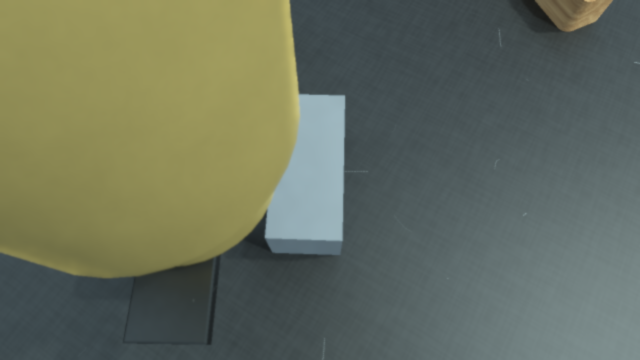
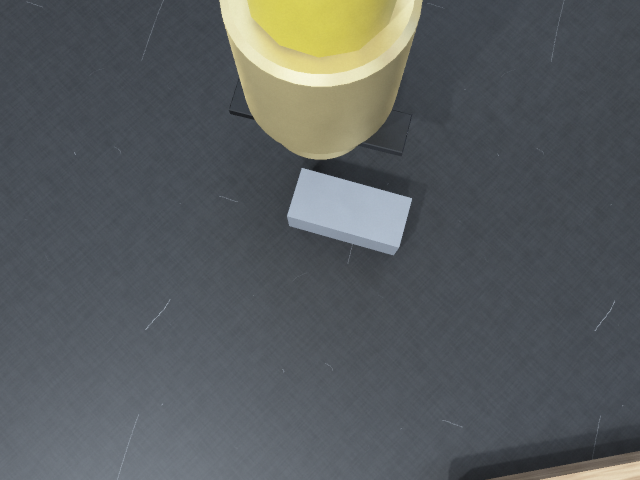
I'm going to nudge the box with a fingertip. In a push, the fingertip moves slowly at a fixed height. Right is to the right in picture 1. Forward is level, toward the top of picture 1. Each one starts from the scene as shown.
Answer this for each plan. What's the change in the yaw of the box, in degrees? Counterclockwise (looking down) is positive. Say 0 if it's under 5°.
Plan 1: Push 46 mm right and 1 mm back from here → 42
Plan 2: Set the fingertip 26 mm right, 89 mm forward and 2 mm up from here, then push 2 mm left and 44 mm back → 11
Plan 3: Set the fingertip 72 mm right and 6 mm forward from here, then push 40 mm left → -27
